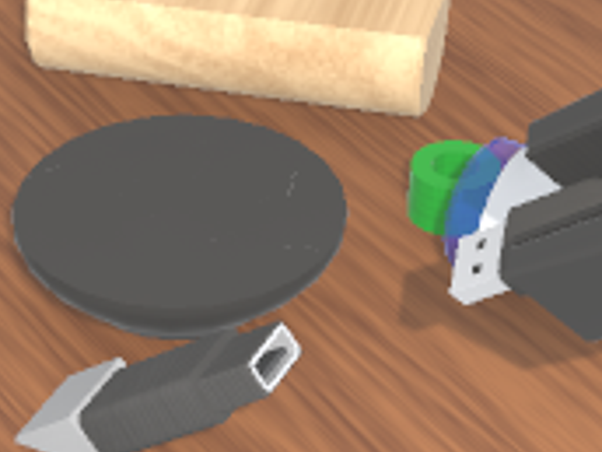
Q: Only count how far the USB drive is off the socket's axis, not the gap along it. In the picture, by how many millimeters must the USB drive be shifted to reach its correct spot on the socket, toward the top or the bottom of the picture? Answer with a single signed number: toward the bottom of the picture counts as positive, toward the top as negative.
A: +3 mm
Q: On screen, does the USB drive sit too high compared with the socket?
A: Yes
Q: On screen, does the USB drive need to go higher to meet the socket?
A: No
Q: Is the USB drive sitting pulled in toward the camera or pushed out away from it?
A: Pushed out away from the camera, 8 mm.
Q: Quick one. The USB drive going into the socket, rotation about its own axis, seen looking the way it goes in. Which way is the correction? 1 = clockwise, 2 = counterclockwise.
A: 1
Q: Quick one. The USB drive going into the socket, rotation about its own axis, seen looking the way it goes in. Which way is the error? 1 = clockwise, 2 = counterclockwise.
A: 2
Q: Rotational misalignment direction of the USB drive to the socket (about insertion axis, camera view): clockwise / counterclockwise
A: counterclockwise
